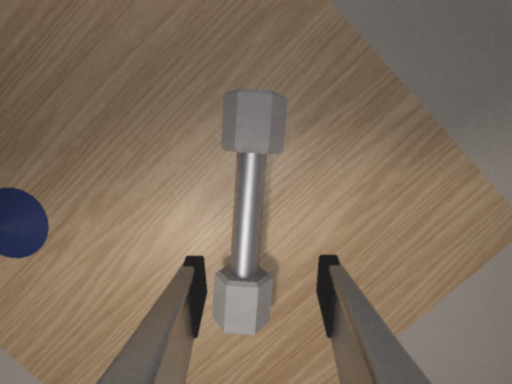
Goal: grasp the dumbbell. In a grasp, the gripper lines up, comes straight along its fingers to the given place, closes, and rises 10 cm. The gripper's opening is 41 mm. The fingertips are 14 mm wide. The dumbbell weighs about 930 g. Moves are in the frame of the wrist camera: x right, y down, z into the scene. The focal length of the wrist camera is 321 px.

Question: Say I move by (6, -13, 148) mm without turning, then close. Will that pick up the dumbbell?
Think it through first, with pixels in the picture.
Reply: Open fingertips: (241, 213) and (290, 213)
Their height above the table: 16 mm
Way in: a finger hits the dumbbell at (239, 233).
Answer: No

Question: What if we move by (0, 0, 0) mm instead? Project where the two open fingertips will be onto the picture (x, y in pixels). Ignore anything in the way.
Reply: (206, 274) and (317, 273)

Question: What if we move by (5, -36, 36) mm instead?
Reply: (227, 179) and (313, 178)

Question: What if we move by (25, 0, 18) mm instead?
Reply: (271, 263) and (368, 262)

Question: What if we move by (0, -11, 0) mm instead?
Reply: (206, 245) and (317, 244)
